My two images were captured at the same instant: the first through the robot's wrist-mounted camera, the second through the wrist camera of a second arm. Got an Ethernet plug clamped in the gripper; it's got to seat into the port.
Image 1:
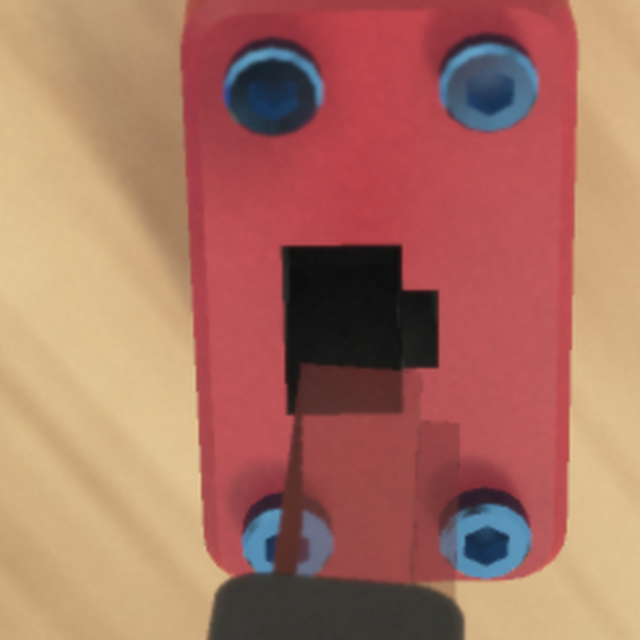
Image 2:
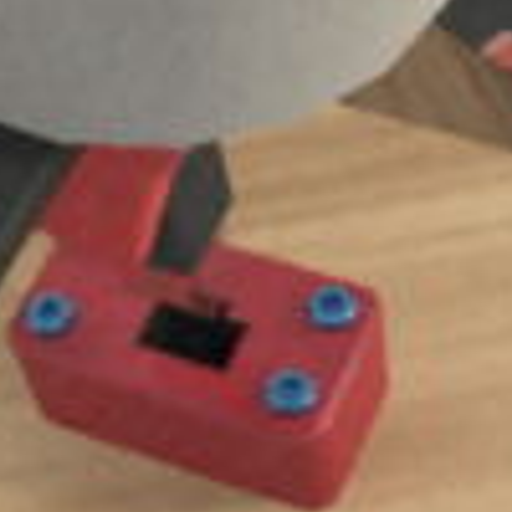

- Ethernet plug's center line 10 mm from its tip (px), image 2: (167, 240)
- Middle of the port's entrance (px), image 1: (343, 331)

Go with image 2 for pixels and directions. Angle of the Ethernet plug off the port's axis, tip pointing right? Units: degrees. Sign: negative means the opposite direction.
1.8
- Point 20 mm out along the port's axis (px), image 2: (165, 238)
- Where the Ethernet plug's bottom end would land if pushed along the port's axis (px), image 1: (356, 329)
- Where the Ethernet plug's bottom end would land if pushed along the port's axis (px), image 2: (193, 329)
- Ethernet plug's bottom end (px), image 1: (361, 448)

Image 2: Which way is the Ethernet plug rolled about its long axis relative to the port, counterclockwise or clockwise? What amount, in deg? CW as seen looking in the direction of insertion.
Clockwise, 1.3 degrees
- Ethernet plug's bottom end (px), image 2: (181, 282)
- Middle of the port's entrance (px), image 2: (191, 334)

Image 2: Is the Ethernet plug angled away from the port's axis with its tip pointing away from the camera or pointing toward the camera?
Away

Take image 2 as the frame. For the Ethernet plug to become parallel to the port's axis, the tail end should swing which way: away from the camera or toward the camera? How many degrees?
Away, 5.9 degrees
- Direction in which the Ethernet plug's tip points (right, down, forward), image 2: [0.02, 0.38, 0.92]

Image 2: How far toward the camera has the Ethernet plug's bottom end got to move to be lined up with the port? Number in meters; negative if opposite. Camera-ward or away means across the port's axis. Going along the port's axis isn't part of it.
0.001
